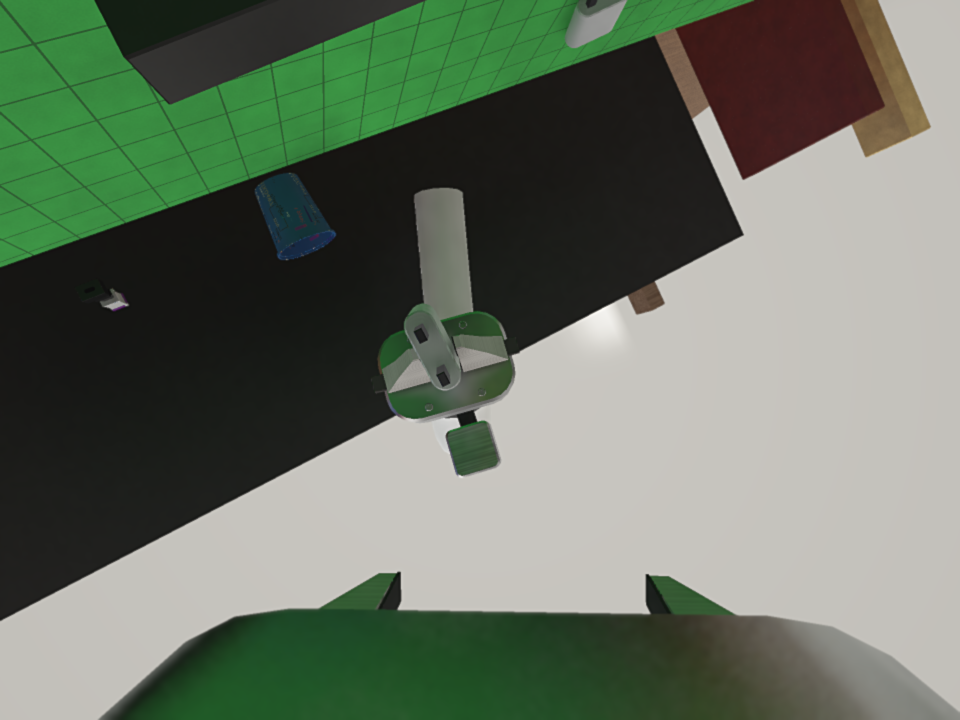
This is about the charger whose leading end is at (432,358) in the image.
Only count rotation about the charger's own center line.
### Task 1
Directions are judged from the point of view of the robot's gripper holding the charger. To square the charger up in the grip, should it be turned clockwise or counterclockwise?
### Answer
Counterclockwise
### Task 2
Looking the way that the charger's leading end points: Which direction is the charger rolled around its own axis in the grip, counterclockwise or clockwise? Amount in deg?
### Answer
11.3° clockwise
